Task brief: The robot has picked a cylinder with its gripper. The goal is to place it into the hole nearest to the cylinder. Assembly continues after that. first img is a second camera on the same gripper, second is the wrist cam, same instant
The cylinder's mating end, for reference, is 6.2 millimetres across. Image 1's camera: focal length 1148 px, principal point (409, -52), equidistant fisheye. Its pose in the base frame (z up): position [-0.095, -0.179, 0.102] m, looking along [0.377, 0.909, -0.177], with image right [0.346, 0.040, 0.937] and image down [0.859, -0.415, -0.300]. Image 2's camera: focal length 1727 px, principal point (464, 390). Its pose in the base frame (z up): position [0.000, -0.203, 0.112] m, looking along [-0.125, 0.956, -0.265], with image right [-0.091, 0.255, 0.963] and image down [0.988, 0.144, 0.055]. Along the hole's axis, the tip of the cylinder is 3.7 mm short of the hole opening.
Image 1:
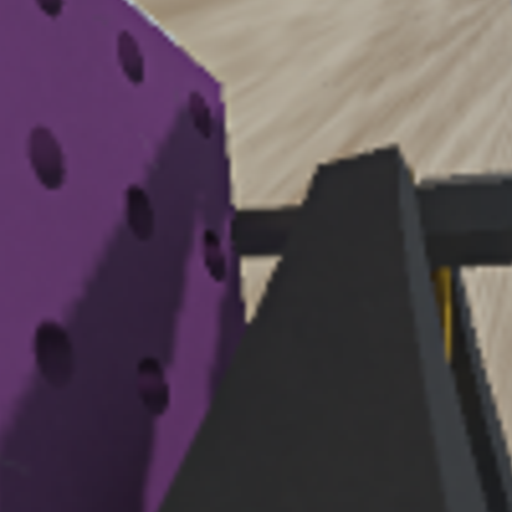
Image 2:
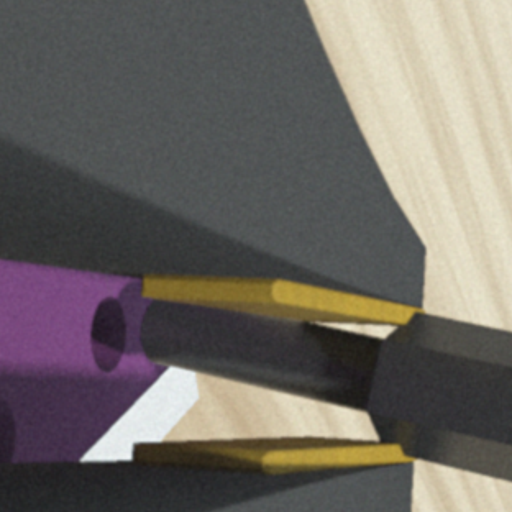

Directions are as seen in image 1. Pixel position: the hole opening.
(213, 255)
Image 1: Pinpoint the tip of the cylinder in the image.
(238, 233)
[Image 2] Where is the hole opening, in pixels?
(108, 334)
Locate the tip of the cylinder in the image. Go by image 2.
(158, 326)
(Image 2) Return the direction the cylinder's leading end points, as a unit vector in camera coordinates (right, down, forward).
[-0.91, -0.20, 0.37]
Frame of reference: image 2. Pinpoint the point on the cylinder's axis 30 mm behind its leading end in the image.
(481, 399)
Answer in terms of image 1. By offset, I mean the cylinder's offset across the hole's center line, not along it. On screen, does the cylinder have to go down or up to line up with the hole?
Down
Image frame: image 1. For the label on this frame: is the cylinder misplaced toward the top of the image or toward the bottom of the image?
Top
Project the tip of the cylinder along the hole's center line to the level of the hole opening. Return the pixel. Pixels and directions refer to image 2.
(119, 324)
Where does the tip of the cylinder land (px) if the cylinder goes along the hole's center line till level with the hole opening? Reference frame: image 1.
(212, 239)
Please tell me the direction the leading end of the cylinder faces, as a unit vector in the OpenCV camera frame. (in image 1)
[-0.97, 0.11, 0.20]
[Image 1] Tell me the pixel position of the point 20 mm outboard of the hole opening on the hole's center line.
(366, 217)
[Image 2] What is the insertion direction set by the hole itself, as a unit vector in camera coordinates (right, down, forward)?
[-0.96, -0.05, 0.27]
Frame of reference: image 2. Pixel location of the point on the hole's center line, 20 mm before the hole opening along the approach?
(332, 345)
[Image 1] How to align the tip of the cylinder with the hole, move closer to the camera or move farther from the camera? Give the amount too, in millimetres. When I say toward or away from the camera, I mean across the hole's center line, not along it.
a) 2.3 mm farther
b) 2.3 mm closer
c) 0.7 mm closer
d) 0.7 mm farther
c
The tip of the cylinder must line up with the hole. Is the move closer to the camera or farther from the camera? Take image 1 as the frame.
Closer
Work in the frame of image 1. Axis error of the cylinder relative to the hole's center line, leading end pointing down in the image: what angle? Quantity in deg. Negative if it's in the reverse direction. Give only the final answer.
-11
